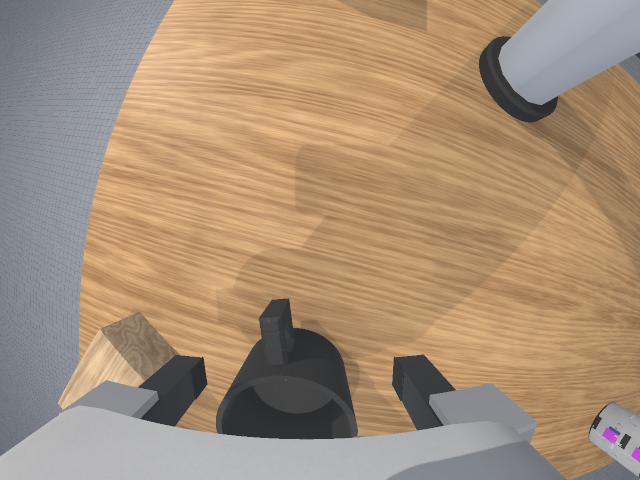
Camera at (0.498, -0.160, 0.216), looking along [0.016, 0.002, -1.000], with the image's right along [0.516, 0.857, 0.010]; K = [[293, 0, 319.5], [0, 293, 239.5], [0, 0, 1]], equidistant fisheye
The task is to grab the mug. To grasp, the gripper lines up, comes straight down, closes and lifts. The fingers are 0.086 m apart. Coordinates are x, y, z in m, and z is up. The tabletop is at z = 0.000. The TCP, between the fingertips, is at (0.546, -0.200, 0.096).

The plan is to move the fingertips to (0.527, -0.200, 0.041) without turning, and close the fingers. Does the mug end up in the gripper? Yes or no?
Yes

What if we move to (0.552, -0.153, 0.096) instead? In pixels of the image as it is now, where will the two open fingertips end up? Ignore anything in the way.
(295, 337) and (479, 324)

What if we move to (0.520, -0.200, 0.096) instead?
(174, 323) and (365, 326)

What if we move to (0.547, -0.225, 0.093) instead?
(173, 386) and (345, 395)
